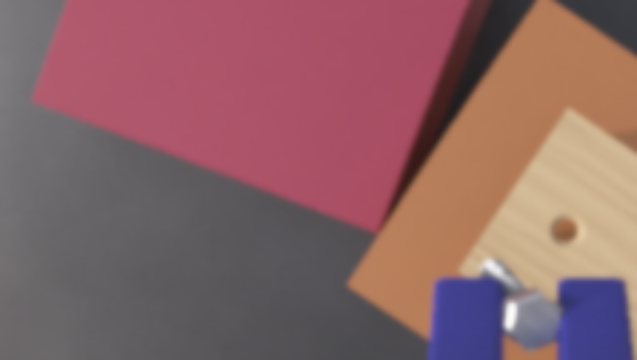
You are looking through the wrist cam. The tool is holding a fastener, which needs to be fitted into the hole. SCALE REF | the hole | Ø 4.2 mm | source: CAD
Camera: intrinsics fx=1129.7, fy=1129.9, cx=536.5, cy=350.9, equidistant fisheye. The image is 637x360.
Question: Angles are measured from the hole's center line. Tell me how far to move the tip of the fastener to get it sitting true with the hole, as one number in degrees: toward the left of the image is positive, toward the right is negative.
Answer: -11°
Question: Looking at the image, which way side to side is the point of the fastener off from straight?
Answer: Left
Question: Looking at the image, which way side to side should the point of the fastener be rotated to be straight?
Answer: Right
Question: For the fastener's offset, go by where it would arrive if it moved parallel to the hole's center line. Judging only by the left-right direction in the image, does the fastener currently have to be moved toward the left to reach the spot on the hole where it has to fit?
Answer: No
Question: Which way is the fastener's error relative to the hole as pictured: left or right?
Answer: Left
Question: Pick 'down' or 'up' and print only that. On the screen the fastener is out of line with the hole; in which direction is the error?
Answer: down
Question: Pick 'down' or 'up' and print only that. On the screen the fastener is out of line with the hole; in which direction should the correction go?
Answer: up
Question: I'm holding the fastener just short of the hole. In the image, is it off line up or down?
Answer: down
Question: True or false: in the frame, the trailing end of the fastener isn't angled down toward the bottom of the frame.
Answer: False
